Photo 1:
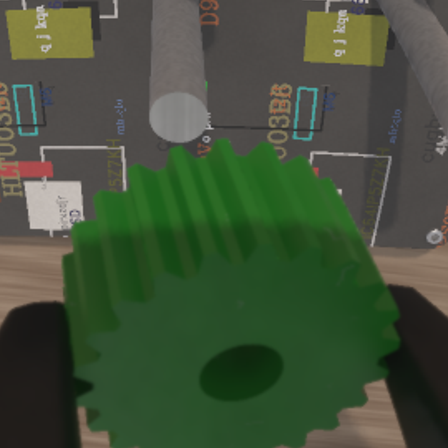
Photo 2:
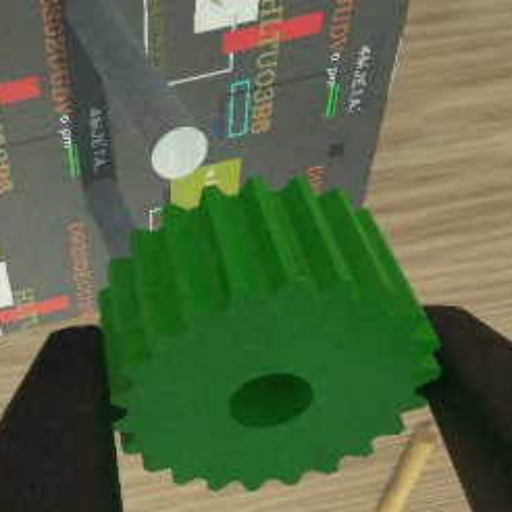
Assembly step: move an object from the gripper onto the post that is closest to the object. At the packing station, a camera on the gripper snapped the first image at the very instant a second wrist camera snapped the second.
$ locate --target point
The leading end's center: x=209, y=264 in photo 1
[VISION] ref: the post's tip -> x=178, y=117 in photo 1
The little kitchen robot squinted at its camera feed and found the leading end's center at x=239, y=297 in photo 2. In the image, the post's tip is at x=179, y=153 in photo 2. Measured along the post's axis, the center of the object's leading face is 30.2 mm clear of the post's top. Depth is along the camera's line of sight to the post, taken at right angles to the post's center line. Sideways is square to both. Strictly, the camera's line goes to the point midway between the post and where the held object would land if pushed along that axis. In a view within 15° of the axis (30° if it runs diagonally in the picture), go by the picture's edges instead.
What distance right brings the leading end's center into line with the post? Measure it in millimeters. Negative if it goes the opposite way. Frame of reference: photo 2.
3.0
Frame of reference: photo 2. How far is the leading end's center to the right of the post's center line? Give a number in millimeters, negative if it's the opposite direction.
-3.0
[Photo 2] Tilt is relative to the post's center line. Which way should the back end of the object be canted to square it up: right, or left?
It should be canted right.
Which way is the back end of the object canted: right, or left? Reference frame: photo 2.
It's canted left.
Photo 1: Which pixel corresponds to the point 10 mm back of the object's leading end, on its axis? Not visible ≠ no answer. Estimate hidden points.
x=229, y=331
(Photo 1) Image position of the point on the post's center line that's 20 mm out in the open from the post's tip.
x=179, y=205
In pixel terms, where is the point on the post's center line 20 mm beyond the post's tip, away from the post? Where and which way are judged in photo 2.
x=233, y=237
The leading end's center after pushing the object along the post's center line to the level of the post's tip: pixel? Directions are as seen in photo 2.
x=157, y=158
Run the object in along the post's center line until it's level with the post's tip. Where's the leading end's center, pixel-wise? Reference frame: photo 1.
x=202, y=118
